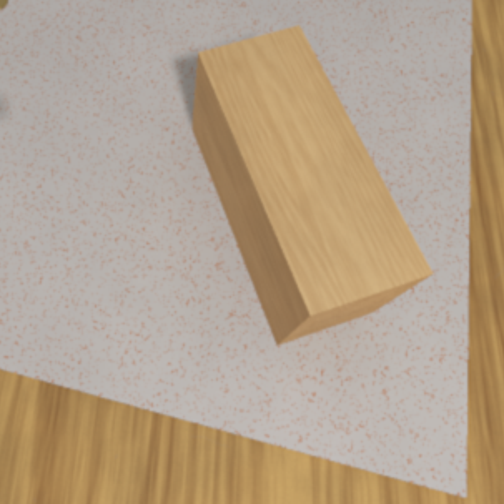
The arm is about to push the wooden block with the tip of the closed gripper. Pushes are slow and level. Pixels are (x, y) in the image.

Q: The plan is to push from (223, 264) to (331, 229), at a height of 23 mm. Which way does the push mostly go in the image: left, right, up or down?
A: right

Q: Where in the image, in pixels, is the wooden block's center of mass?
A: (288, 186)

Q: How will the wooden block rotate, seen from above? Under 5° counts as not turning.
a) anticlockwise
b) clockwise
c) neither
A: a
